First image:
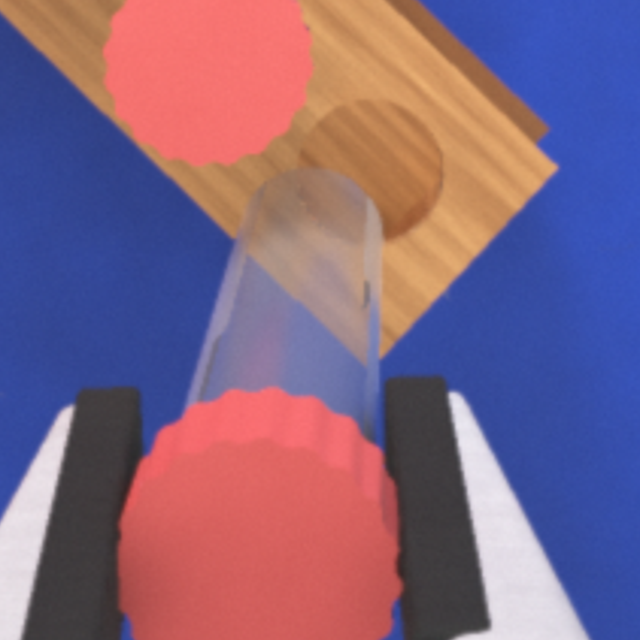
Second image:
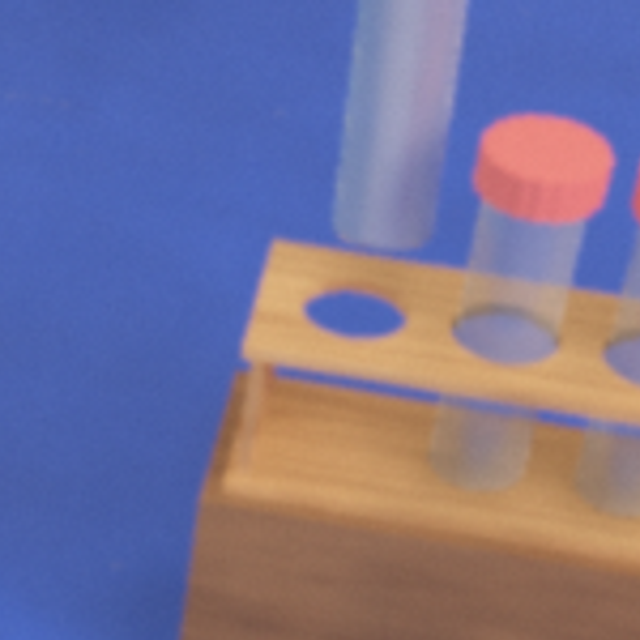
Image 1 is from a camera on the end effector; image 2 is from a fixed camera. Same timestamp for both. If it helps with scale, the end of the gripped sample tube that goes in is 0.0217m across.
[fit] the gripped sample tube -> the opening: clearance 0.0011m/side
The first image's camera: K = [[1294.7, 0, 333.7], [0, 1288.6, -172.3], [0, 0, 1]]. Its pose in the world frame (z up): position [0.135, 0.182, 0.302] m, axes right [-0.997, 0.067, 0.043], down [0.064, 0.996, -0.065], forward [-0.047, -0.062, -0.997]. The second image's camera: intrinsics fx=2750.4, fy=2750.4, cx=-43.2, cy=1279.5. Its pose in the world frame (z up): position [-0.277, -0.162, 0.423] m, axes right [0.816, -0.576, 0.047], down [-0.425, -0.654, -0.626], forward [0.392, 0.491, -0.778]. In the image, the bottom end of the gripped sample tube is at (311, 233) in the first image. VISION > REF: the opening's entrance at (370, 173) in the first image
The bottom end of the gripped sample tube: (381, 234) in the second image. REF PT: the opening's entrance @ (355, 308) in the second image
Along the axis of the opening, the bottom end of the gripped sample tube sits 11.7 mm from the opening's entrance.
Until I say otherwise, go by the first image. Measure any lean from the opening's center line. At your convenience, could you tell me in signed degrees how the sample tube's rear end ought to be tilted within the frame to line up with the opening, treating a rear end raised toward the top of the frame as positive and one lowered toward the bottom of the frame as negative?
+10°
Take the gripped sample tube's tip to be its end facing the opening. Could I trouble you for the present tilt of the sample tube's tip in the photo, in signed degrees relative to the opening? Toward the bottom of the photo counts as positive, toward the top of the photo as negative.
-10°
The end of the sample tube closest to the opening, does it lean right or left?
It leans right.
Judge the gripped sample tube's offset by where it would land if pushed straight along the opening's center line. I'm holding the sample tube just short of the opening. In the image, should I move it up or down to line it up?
up
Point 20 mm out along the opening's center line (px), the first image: (379, 200)
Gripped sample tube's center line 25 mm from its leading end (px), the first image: (299, 311)
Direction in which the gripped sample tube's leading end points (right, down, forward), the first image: [0.05, -0.10, 0.99]
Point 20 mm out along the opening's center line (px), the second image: (370, 224)
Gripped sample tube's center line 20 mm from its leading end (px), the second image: (394, 140)
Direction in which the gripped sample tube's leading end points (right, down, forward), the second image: [-0.04, 0.76, 0.64]
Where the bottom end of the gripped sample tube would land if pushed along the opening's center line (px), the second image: (372, 282)
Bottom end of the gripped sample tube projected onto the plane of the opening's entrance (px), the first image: (309, 215)
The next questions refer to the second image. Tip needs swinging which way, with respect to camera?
Away from the camera.
